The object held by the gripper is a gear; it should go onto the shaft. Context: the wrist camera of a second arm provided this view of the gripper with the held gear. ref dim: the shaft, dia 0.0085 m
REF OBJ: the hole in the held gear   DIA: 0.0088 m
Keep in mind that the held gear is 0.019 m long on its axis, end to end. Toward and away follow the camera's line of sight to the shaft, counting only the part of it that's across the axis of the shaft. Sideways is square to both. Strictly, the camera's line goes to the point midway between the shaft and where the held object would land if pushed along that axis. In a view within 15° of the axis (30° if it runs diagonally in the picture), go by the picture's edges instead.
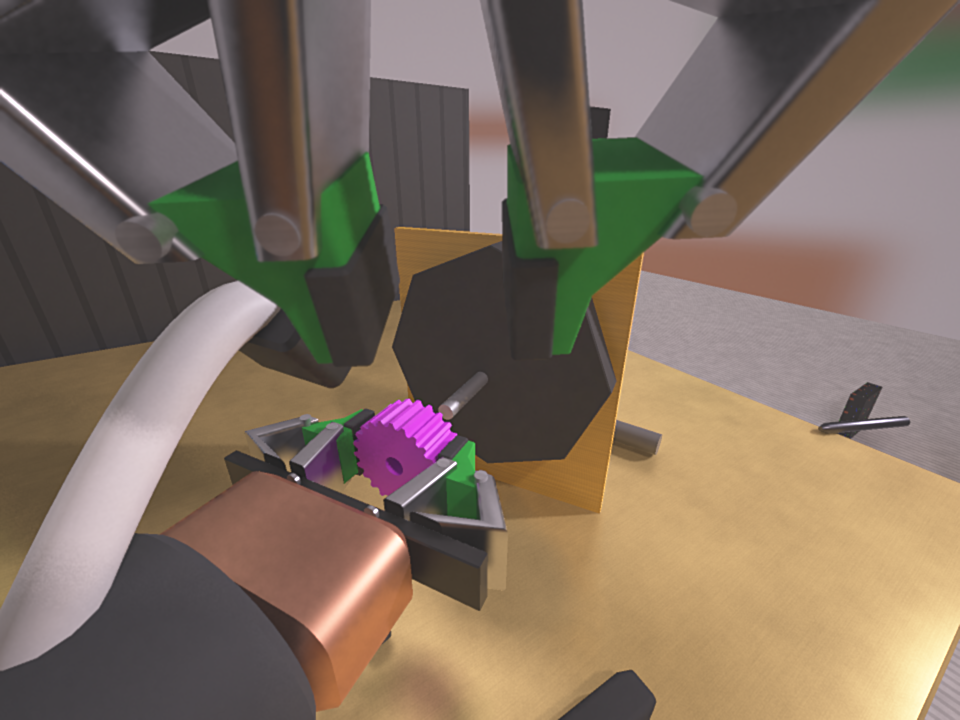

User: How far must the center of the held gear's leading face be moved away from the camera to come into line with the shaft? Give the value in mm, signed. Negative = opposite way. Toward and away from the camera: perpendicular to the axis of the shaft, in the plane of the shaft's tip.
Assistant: 5
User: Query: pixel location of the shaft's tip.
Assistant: (445, 412)
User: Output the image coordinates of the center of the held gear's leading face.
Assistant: (420, 441)
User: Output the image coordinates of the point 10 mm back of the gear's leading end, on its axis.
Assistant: (407, 453)
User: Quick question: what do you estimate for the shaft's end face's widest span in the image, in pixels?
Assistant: 17
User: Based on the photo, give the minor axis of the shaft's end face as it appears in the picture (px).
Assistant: 12
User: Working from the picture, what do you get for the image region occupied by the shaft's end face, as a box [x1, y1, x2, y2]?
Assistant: [438, 404, 452, 419]
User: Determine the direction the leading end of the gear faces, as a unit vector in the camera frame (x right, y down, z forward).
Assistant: [0.44, -0.38, 0.82]
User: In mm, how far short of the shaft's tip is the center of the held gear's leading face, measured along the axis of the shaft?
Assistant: 29 mm
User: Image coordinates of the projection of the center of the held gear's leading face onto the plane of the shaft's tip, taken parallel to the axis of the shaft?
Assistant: (452, 409)
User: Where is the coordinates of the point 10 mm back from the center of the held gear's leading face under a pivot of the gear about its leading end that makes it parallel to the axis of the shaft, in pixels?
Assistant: (407, 453)
